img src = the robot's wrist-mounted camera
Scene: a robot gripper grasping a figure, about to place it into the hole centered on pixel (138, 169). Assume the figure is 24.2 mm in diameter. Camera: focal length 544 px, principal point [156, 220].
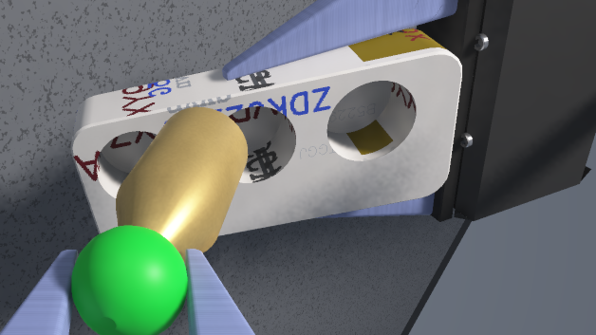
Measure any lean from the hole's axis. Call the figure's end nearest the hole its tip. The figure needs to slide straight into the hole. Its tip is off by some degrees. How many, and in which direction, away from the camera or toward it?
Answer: 3 degrees, away from the camera.
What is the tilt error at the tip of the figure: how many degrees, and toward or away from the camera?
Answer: 3° away from the camera
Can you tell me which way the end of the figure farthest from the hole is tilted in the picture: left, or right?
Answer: Left
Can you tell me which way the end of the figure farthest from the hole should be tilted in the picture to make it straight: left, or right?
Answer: Right
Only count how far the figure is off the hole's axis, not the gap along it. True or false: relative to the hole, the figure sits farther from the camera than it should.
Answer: False
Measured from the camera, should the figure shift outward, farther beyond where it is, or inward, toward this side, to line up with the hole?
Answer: Outward
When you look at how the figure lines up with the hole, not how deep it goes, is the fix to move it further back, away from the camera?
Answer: Yes
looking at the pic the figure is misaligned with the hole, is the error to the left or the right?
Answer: to the right
